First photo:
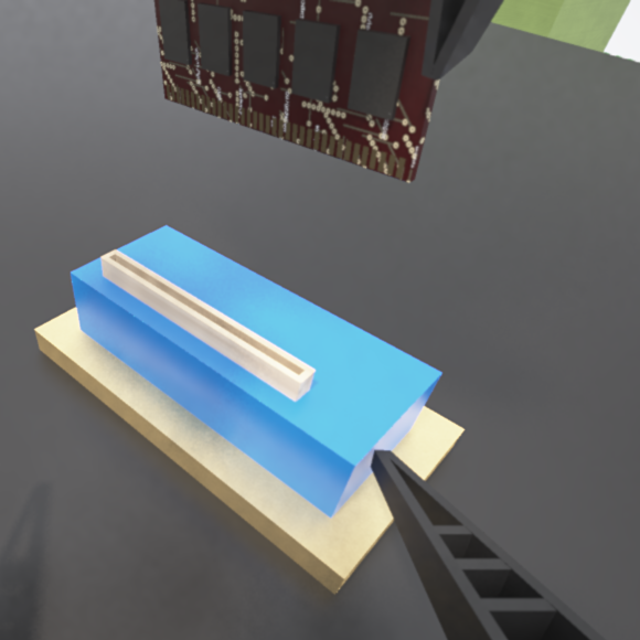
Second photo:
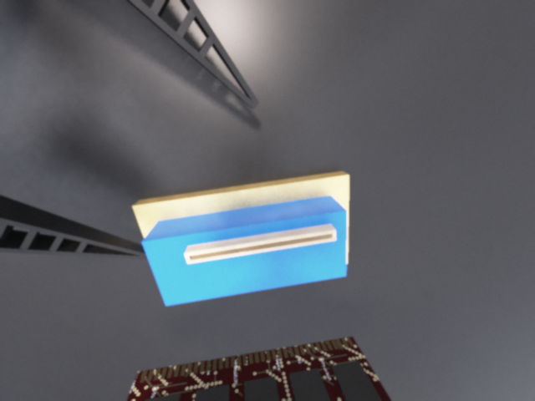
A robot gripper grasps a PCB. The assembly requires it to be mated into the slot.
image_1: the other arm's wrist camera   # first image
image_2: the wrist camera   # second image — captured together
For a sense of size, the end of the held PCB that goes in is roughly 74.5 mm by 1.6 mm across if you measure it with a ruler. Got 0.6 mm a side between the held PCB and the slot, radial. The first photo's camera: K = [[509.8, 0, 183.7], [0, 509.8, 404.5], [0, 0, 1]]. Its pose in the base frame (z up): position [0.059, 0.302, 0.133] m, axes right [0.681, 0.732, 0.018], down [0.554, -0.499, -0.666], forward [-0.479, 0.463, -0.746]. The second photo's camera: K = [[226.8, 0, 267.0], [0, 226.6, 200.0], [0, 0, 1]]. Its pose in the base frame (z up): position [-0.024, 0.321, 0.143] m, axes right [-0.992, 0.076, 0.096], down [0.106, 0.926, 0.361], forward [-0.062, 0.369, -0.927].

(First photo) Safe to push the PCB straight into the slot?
No. Swing the PCB's tail end 6° to the right, pivoting on its leading end. Roll it 6° anticlockwise, as seen from its tail end. Shift the PCB 14 mm to the left and 4 mm nearer to the camera. Then guide it straight in.
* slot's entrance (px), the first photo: (195, 307)
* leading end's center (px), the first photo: (267, 132)
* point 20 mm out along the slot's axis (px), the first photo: (198, 245)
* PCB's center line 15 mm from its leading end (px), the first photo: (269, 55)
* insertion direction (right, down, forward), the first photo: [-0.02, 0.67, 0.75]
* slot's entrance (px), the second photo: (262, 246)
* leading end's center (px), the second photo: (252, 354)
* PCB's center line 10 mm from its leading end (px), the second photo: (255, 383)
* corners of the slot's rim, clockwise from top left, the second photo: (189, 255), (331, 233), (331, 238), (191, 260)
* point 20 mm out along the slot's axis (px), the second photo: (265, 271)
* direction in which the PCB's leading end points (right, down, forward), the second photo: [-0.16, -0.27, 0.95]
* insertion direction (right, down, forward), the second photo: [-0.10, -0.36, 0.93]
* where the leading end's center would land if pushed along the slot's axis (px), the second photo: (249, 268)
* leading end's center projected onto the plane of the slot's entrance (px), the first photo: (245, 302)

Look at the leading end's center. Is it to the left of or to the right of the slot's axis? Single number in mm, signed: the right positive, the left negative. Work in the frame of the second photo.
-8
